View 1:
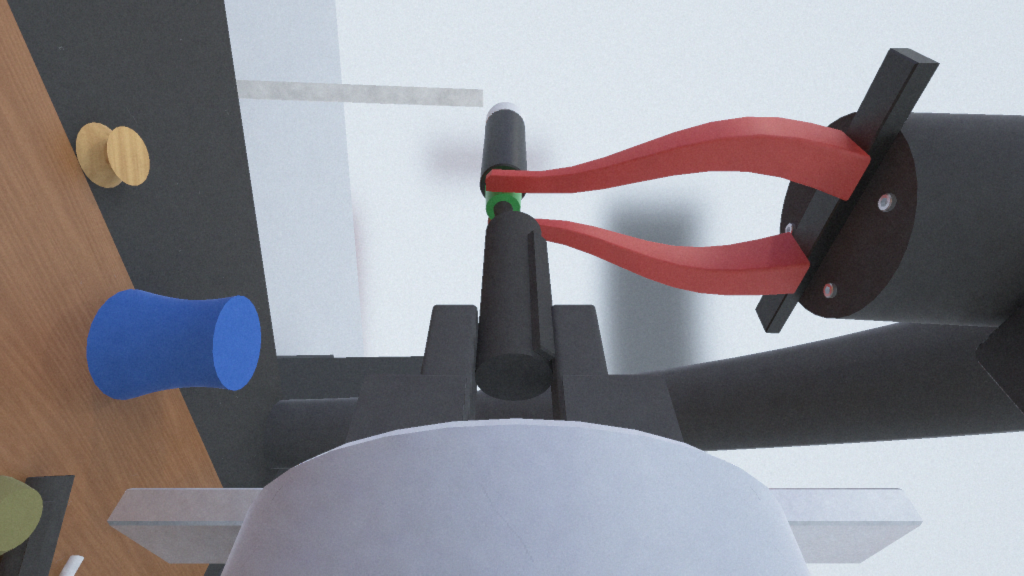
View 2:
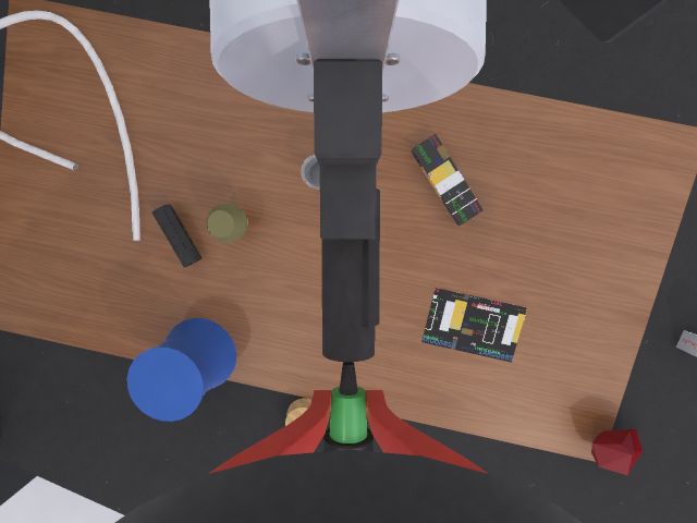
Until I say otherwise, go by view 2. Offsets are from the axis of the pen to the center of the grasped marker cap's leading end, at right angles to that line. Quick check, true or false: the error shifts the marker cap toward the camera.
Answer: True
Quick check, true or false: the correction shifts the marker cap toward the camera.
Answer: False
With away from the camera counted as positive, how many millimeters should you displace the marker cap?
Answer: 3.5 mm
